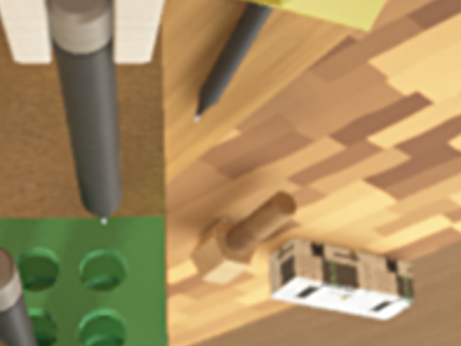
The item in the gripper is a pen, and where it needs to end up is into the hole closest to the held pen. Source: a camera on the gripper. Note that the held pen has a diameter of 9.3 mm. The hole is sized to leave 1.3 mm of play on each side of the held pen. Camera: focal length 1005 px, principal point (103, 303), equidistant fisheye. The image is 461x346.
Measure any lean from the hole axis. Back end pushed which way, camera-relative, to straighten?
Away from the camera.
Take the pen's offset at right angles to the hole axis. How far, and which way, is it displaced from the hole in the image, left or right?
1 mm right
